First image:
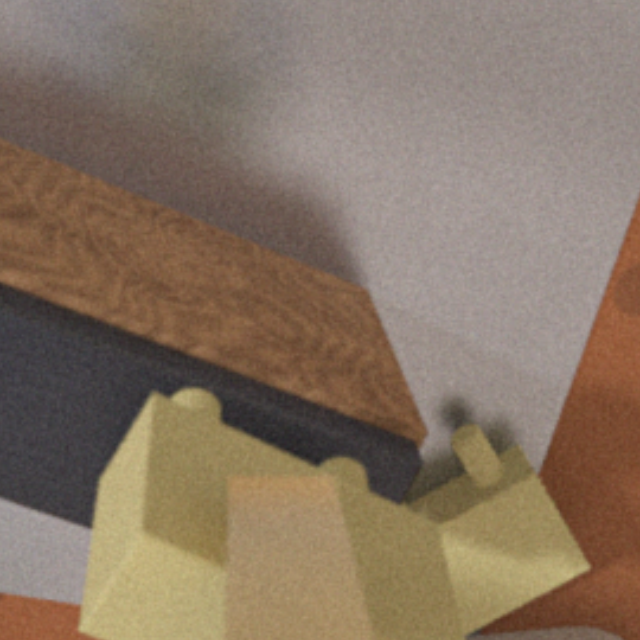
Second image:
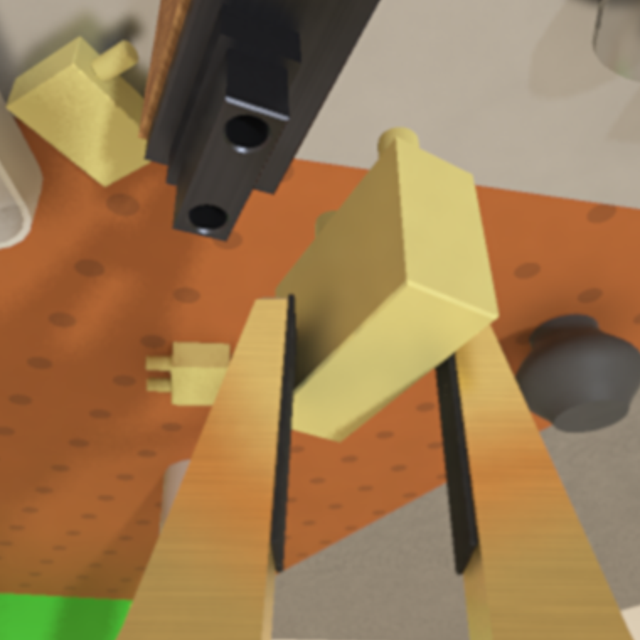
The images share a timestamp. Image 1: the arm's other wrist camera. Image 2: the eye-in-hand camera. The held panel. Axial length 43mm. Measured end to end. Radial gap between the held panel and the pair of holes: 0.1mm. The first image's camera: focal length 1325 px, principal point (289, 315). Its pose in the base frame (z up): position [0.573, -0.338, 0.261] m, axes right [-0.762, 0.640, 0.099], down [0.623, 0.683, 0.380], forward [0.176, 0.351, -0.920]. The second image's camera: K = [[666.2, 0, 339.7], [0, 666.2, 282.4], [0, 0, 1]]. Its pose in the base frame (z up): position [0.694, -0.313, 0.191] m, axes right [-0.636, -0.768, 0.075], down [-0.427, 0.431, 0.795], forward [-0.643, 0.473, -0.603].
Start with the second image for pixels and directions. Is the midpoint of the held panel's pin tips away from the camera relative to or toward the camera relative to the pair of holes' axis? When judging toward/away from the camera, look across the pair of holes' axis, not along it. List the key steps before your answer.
The second image: leading end at (363, 184), pair of holes at (226, 179)
The first image: leading end at (268, 443), pair of holes at (252, 599)
Let g be the gap along the axis, d the offset away from the second image's camera, and s the offset to the right in the second image
s ≈ 25.5 mm
In the second image it looks -0.8 mm out along the axis: 0.69 g + 0.71 d - 0.11 s = -0.8
In the first image it looks 4.8 mm across the axis (right is positive): 0.99 d + 0.1 s = 4.8
Solving: g = 0.6 mm, d = 2.3 mm
=> away

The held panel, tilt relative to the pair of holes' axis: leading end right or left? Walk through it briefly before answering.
Leading end at (363, 184)
30 mm back along its center line: (366, 309)
If it were straight, that would be at (381, 315)
The difference has a component of 15.3 px left
At about 6.2 px/mm, that's 15.3 / 6.2 = 2.5 mm
Its rear end leans asin(2.5 / 30) = 5° that way, so its leading end points right
=> right

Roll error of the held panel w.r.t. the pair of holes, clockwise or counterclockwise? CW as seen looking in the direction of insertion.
clockwise

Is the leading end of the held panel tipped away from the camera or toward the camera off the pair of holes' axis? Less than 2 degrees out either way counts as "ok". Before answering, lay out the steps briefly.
If it were straight, the held panel would be seen about 45° from end-on
It's seen about 41° from end-on
Its rear end leans 45 - 41 = 4° toward the camera, so its leading end points away from the camera
=> away

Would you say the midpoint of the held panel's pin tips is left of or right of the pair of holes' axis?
right

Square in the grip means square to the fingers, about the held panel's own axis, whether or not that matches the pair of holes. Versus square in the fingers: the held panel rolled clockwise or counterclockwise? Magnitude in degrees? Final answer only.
clockwise, 29 degrees
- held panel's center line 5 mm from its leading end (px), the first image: (269, 464)
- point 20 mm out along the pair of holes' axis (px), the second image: (222, 263)
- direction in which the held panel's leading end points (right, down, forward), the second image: [0.01, -0.76, 0.65]
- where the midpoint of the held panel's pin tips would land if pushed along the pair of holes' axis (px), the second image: (363, 182)
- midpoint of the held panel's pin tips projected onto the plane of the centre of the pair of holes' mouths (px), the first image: (267, 442)
